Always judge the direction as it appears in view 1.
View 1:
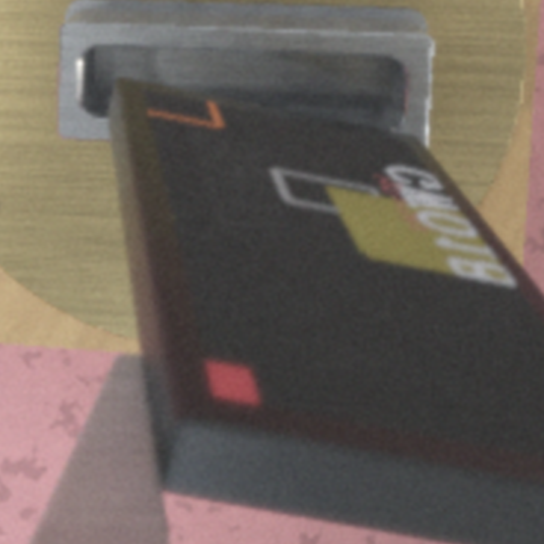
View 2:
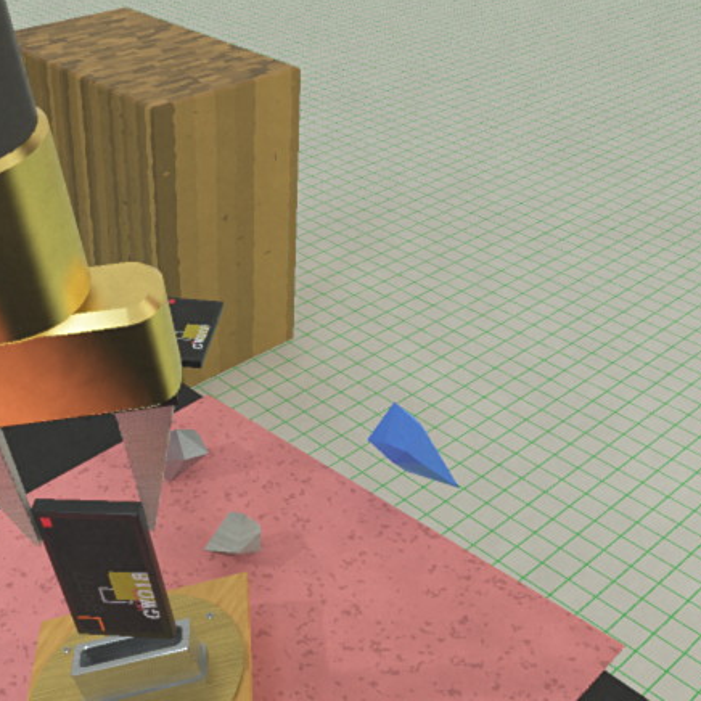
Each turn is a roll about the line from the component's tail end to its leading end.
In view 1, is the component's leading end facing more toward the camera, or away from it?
away

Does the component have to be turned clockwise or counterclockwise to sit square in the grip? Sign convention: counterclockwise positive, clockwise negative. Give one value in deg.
12
